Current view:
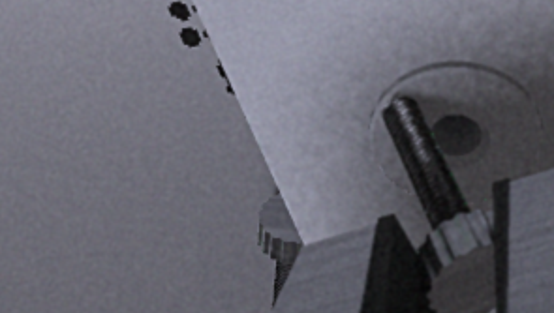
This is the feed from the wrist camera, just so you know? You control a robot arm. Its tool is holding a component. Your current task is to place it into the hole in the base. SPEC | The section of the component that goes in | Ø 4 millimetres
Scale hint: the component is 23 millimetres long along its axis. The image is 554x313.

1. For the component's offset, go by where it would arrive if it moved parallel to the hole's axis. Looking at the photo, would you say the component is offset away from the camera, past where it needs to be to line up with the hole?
No
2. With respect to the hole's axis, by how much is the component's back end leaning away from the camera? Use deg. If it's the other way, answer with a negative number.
5
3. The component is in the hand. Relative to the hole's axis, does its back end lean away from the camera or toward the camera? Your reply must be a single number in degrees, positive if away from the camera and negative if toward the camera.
5
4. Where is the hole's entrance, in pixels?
(455, 140)
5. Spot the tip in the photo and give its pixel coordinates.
(399, 109)
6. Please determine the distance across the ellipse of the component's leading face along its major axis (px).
39 px
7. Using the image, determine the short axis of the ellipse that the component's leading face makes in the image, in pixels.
27 px
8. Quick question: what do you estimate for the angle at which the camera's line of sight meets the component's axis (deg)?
45°
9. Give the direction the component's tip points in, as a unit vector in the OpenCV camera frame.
[-0.35, -0.55, 0.76]
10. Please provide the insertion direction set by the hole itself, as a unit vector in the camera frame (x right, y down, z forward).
[0.00, -0.50, 0.87]
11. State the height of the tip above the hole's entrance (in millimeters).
1 mm
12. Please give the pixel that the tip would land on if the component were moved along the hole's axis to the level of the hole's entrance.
(400, 104)
